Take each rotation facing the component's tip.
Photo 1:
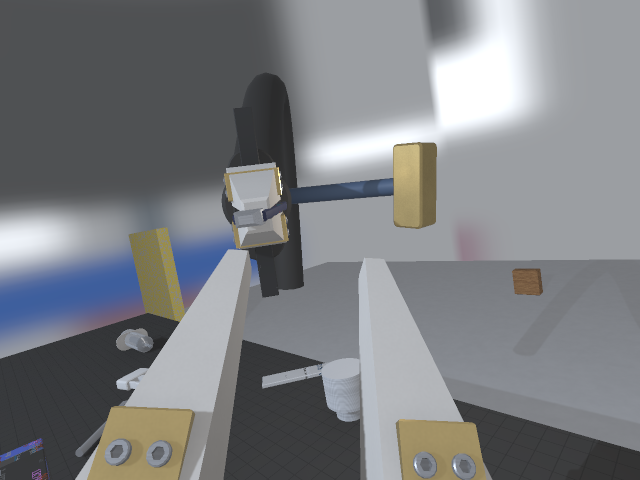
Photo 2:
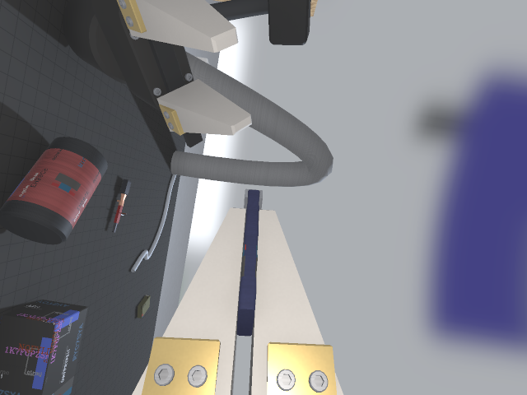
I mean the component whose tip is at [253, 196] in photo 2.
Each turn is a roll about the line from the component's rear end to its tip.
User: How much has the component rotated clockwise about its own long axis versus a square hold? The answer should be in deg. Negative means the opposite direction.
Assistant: -1
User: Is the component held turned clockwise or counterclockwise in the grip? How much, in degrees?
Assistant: 1° counterclockwise
